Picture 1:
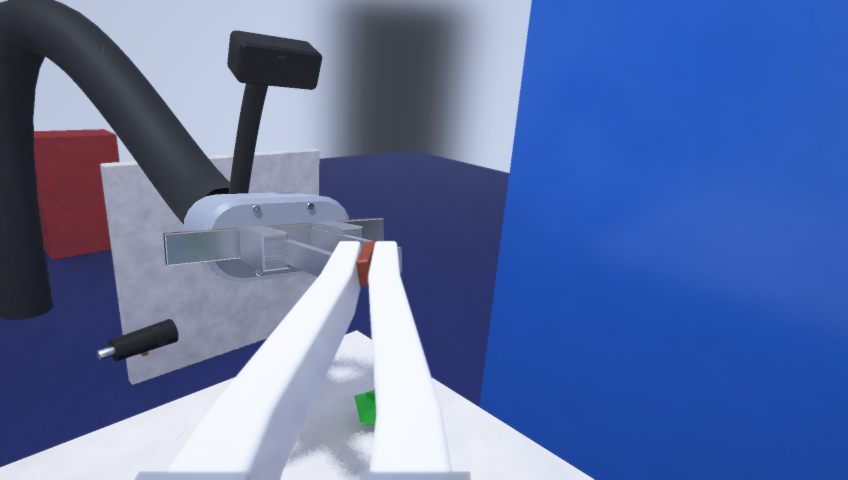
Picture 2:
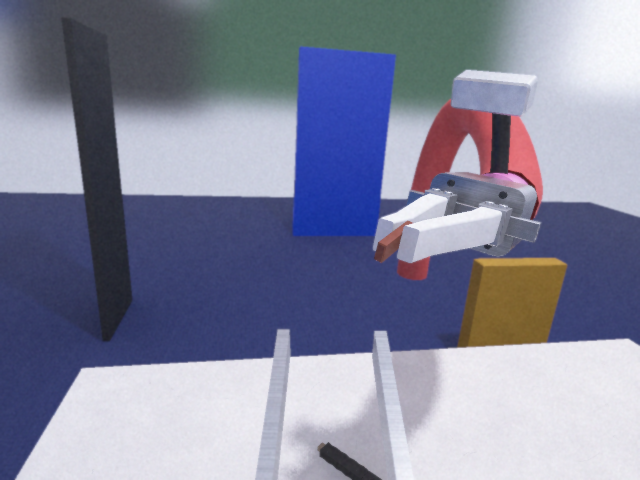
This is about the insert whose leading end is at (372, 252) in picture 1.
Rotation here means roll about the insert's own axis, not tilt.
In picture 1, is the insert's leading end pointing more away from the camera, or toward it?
Away

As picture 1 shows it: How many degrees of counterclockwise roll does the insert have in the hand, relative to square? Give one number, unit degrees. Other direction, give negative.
+7
